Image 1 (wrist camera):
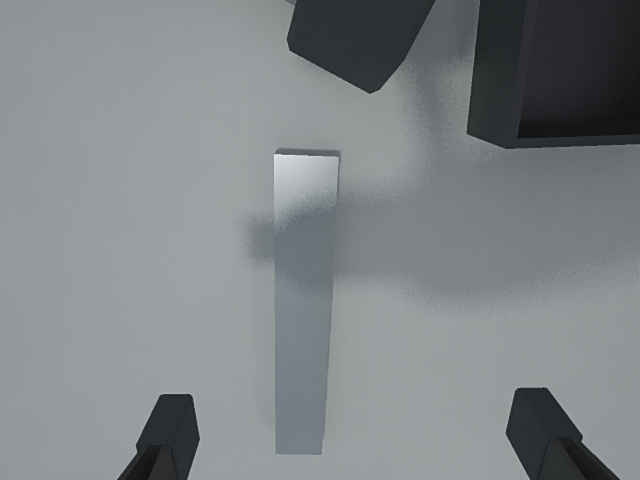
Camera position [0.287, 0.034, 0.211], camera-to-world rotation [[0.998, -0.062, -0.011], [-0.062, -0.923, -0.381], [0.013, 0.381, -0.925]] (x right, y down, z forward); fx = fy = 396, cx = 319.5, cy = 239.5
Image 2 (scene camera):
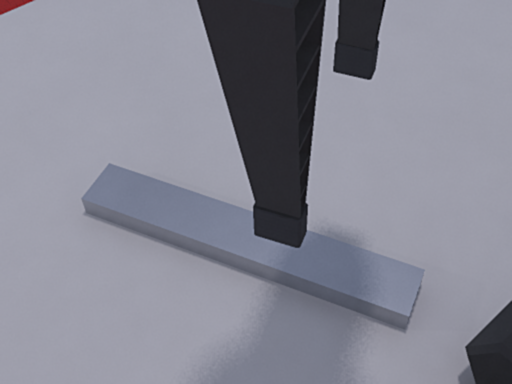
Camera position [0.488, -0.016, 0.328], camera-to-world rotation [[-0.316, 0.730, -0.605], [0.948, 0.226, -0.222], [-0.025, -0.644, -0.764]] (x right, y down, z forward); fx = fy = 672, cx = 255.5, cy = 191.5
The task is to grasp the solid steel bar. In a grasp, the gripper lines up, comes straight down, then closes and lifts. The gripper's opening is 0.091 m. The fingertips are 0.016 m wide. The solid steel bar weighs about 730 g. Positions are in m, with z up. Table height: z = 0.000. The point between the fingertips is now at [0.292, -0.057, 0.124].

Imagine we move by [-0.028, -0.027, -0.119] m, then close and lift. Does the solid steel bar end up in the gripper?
Yes.

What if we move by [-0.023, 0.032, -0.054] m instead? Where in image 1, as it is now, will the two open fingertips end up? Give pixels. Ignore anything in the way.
[162, 246] and [396, 243]
